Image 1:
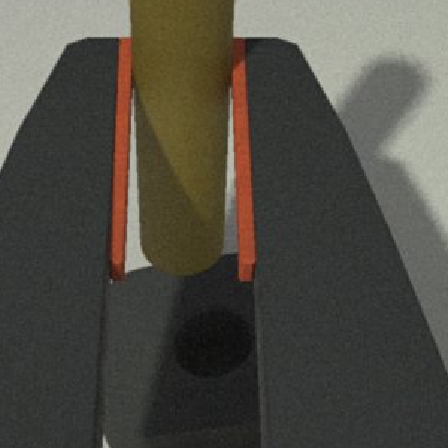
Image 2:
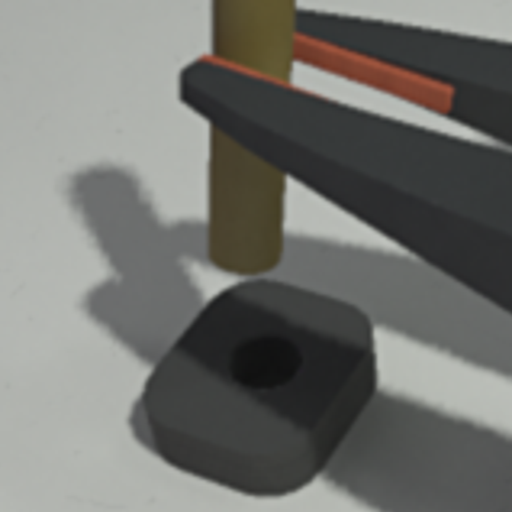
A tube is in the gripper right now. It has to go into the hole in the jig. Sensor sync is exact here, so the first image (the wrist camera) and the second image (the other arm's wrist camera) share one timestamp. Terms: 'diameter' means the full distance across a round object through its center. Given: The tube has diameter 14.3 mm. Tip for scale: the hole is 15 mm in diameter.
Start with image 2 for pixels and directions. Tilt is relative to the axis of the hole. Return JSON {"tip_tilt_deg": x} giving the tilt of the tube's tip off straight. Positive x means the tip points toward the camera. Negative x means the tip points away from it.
{"tip_tilt_deg": 5.3}

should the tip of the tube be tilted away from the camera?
yes

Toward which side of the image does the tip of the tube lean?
Left
